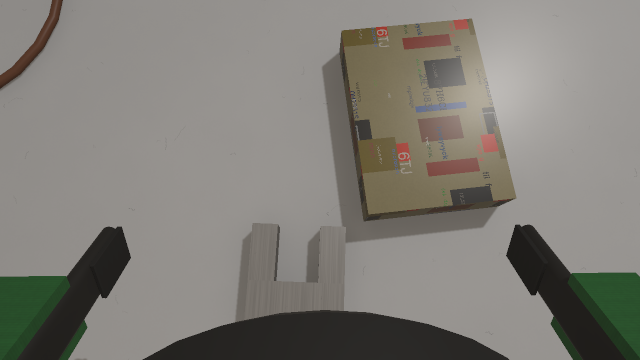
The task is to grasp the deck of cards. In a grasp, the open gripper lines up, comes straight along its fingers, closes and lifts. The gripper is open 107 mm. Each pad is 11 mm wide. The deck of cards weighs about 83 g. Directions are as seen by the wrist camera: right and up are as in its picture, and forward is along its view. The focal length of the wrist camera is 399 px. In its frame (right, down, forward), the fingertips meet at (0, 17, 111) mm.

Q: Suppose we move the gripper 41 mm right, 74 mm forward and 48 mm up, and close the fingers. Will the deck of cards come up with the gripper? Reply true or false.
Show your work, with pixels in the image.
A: Open fingertips: (293, 113) and (522, 113)
Their height above the table: 13 mm
Way in: clear.
The fingers overlap it by 13 mm from their tips.
Width at the pads: 64 mm
Once gripped, the pads press on it about 5° from head-on.
Weight: about 83 g
Center of mass: (419, 117)
The pads can hold that.
Answer: true
